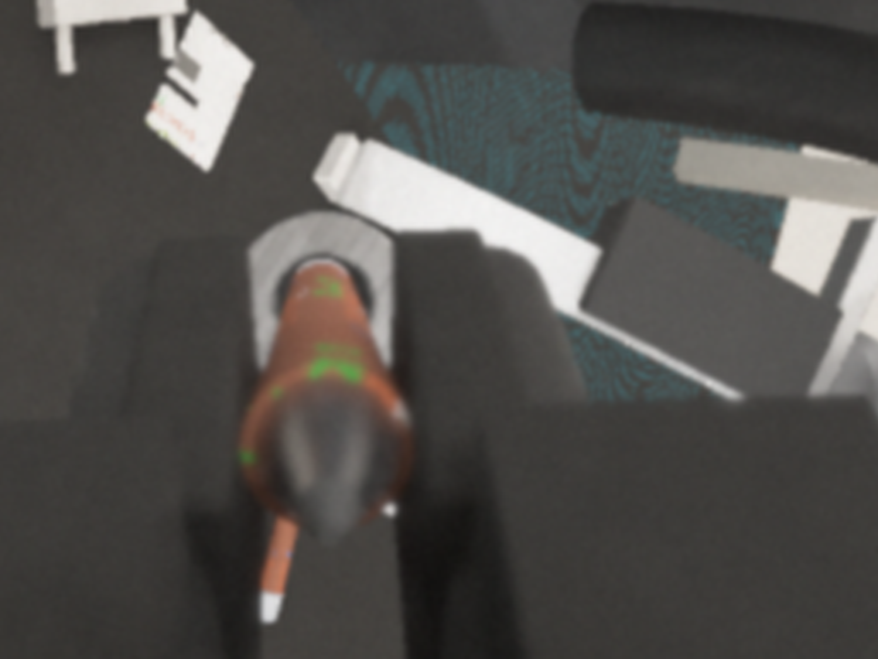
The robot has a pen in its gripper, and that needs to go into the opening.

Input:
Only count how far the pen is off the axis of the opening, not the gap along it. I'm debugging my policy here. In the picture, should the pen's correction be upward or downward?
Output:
Downward
